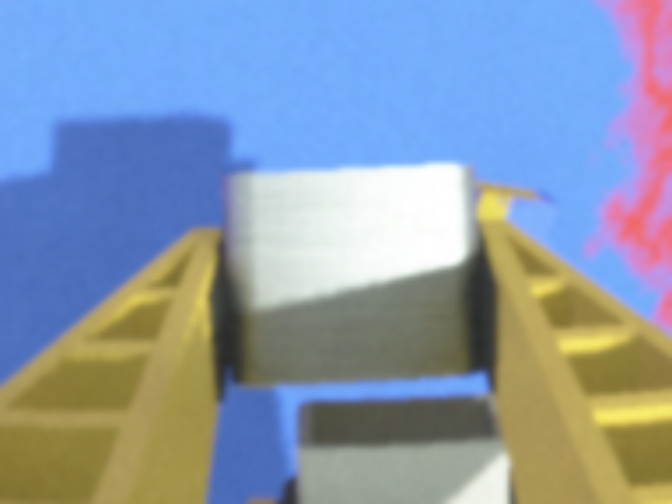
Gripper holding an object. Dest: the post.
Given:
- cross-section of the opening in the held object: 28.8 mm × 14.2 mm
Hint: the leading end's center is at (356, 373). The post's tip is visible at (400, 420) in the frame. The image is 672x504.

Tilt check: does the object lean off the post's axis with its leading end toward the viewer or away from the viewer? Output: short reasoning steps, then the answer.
If it were straight, the object would be seen about 61° from end-on
It's seen about 81° from end-on
Its rear end leans 81 - 61 = 20° away from the viewer, so its leading end points toward the viewer
Final answer: Toward

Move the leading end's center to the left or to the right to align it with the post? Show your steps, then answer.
Leading end at (356, 373), post at (400, 420)
Gap along the axis ≈ 6.5 mm
Pushed straight on, it lands at (357, 416)
Its miss has a component of 42.6 px to the left
Scale that way ≈ 7.62 px/mm
Offset = 42.6 / 7.62 = 5.6 mm
Final answer: Right

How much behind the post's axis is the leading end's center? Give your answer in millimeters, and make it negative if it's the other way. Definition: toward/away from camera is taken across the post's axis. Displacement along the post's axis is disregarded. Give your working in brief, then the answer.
Leading end at (356, 373), post at (400, 420)
Gap along the axis ≈ 6.5 mm
Pushed straight on, it lands at (357, 416)
Its miss has a component of 5.7 px away from the viewer
Scale that way ≈ 3.85 px/mm
Offset = 5.7 / 3.85 = 1.5 mm
Final answer: 1.5

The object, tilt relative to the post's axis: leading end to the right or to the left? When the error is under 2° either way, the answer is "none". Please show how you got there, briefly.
Leading end at (356, 373)
20 mm back along its center line: (349, 221)
If it were straight, that would be at (351, 232)
The difference has a component of 2.5 px to the left
At about 7.9 px/mm, that's 2.5 / 7.9 = 0.3 mm
Its rear end leans asin(0.3 / 20) = 1° that way, so its leading end points to the right
Final answer: none

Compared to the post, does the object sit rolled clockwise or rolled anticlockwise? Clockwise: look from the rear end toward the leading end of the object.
Anticlockwise

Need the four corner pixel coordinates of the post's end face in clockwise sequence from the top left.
(297, 399), (498, 391), (511, 440), (294, 449)

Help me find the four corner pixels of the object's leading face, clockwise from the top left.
(235, 368), (468, 357), (490, 376), (229, 389)

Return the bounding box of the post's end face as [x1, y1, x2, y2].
[294, 391, 511, 449]

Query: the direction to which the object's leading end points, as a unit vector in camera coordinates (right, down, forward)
[0.04, 0.99, -0.14]

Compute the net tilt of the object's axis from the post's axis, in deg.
20
